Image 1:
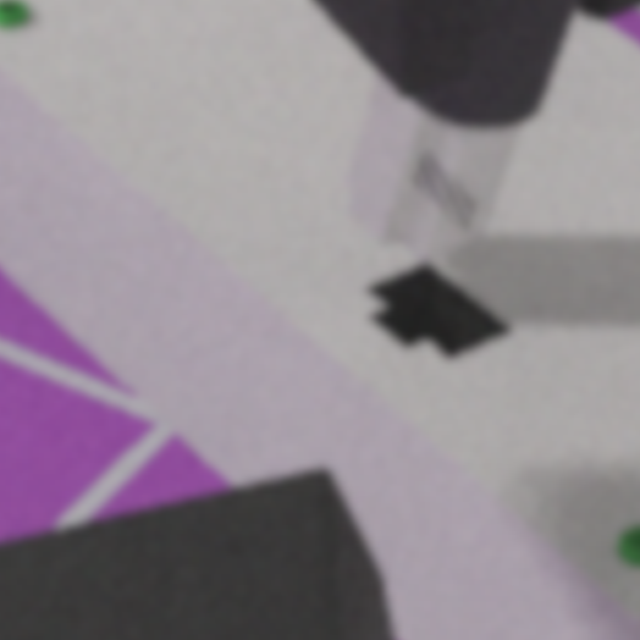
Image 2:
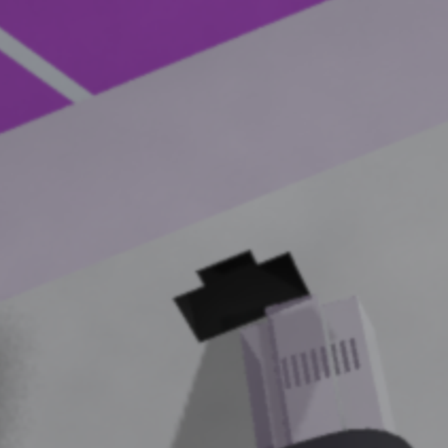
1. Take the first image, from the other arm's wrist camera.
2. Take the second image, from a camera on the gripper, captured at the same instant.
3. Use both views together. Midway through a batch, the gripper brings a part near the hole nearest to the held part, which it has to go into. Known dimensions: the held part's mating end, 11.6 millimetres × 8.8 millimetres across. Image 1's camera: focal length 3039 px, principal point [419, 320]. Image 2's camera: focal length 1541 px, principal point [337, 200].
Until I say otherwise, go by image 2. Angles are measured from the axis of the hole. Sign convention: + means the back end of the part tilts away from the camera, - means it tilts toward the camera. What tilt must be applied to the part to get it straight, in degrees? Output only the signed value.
-11

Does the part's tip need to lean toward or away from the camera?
It needs to lean away from the camera.

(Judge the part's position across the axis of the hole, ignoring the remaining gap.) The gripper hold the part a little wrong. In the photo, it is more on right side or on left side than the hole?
Right side

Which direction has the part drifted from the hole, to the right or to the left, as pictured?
It has drifted to the right.

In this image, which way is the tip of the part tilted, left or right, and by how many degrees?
Right, 6 degrees
